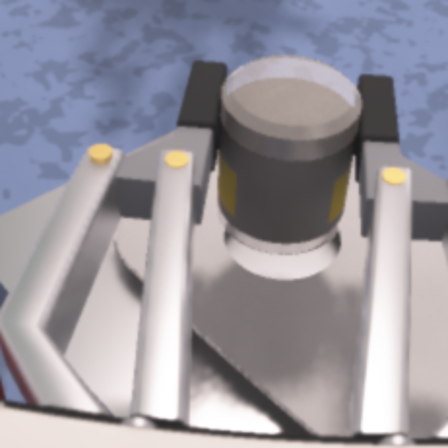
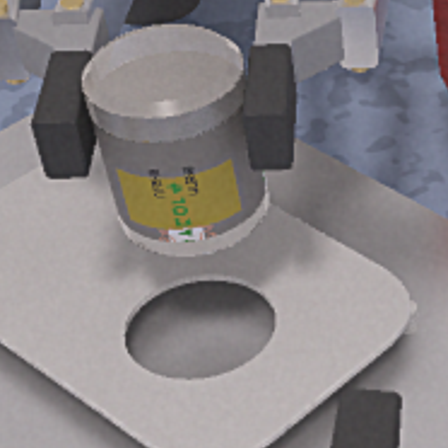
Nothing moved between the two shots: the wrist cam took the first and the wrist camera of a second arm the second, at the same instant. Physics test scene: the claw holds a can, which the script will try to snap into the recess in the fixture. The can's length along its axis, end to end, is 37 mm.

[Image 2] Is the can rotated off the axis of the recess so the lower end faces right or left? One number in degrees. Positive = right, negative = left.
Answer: 1
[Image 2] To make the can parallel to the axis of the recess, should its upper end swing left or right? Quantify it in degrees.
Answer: Right, 1°
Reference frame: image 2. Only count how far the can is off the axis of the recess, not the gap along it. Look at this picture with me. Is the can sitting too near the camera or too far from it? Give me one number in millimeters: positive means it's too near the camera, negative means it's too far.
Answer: -12.1 mm
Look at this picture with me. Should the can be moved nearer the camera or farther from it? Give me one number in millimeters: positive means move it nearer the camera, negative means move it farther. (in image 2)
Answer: +12.1 mm
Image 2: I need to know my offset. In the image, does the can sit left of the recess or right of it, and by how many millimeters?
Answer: Right of it, 3.9 mm
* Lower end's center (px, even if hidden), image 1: (279, 215)
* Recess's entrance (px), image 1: (282, 235)
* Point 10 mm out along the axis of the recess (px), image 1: (284, 208)
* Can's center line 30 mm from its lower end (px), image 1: (289, 115)
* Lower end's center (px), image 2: (196, 214)
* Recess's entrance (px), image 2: (200, 325)
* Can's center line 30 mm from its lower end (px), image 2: (168, 93)
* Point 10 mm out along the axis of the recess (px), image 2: (192, 290)
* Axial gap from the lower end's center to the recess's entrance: 19.5 mm
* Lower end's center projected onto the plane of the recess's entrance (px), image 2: (210, 284)
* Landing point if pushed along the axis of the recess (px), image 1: (275, 269)
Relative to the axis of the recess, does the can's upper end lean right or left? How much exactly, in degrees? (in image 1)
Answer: Right, 1°
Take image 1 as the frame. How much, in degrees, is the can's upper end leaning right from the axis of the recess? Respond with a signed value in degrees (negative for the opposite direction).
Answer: 1
